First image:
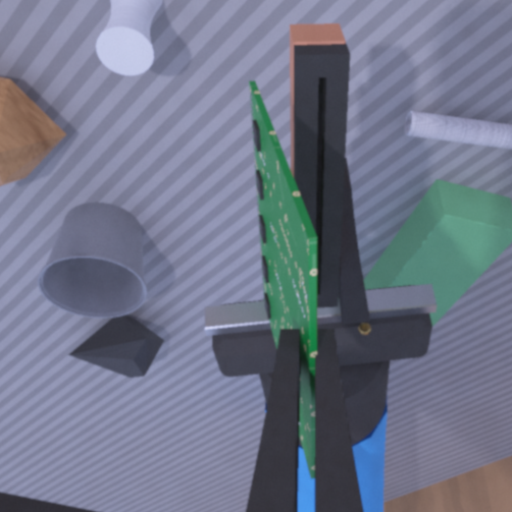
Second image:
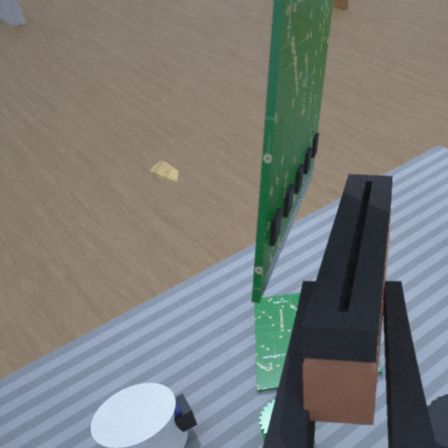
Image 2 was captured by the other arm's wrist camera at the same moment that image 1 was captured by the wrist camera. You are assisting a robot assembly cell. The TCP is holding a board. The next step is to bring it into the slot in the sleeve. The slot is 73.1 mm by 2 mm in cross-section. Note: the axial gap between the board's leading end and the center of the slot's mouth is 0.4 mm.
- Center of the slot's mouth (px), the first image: x=319, y=199
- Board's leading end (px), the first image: x=259, y=202
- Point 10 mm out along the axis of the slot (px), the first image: x=323, y=218
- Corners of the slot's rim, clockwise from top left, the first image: x=318, y=81, x=326, y=81, x=320, y=292, x=314, y=292
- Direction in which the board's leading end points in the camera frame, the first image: [-0.23, -0.63, 0.74]
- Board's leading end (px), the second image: x=288, y=226
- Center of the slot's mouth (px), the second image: x=359, y=231
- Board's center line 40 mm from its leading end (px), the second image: x=306, y=57
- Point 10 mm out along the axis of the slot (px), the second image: x=359, y=192
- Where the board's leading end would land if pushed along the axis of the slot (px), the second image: x=288, y=227
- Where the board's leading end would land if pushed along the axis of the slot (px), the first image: x=259, y=201

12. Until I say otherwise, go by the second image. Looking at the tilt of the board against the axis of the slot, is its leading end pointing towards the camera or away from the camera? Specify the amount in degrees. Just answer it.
Away, 1°

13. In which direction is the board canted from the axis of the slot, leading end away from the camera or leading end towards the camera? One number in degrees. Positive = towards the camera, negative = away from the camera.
-1

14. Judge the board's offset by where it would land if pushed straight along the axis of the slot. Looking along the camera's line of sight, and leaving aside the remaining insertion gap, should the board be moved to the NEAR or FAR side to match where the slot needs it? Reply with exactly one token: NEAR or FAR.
NEAR
